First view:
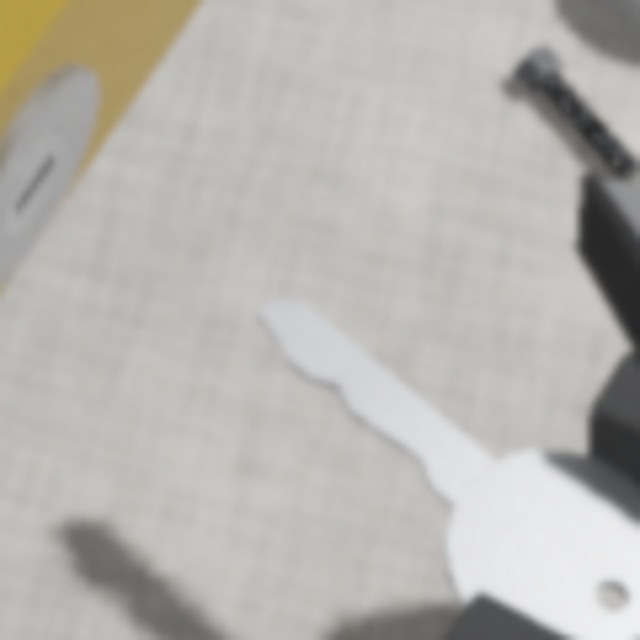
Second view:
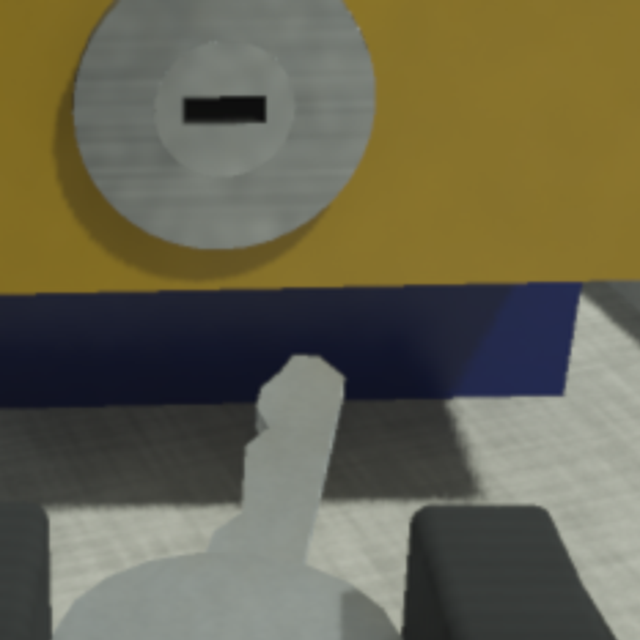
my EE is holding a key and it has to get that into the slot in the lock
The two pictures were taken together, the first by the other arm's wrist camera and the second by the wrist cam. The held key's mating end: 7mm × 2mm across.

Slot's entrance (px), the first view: (34,184)
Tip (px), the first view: (265,311)
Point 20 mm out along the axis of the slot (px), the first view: (190,264)
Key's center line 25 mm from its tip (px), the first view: (433,452)
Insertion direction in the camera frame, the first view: [-0.86, -0.44, 0.26]
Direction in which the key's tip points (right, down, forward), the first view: [-0.71, -0.61, 0.35]
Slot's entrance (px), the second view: (224,110)
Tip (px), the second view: (305,366)
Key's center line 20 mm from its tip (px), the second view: (273,492)
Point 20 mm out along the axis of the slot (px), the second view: (243,199)
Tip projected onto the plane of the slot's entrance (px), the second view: (273,228)
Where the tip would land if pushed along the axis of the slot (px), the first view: (58,204)
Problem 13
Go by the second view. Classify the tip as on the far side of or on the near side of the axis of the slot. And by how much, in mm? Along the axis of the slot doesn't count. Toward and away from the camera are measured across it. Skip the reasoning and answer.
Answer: 13 mm to the far side
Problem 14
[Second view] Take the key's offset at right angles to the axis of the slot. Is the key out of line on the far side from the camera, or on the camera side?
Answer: On the far side from the camera, 13 mm.
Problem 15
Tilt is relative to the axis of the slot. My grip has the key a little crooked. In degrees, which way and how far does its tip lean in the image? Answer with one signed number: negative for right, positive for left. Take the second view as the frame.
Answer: -13°
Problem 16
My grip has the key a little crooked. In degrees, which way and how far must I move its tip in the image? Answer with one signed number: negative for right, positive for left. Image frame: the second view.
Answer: 13°
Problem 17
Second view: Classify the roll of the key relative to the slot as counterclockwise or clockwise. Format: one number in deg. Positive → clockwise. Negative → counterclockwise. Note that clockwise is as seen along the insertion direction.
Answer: 0
